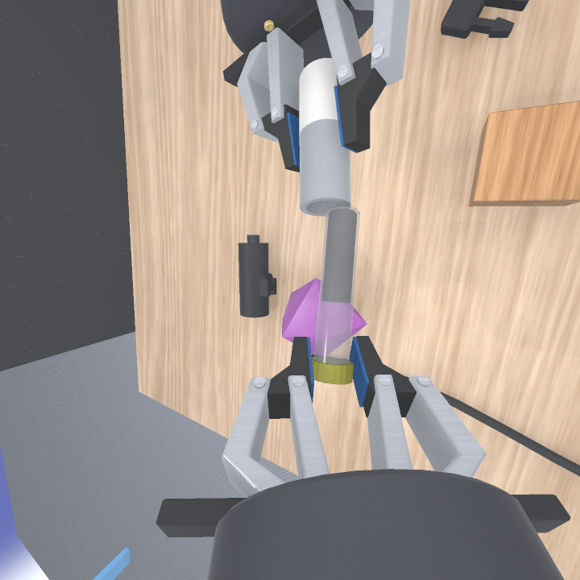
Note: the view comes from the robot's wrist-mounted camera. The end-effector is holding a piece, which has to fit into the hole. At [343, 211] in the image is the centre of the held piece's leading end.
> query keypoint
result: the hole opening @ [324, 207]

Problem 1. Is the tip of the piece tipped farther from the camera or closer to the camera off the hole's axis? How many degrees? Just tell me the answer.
farther, 1.4°
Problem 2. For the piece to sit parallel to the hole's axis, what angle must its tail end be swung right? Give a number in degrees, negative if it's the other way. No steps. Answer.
+5.0
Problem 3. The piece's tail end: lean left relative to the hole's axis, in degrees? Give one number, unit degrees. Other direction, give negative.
+5.0
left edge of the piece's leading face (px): [328, 211]
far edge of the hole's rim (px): [325, 214]
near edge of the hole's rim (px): [324, 200]
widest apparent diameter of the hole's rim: 38 px
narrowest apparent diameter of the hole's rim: 14 px
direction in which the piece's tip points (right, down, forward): [0.09, -0.99, 0.08]
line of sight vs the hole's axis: 69.2°
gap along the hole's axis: 2.1 mm
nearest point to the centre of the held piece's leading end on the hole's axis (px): [324, 211]
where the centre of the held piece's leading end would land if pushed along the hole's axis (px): [342, 207]
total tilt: 5.2°
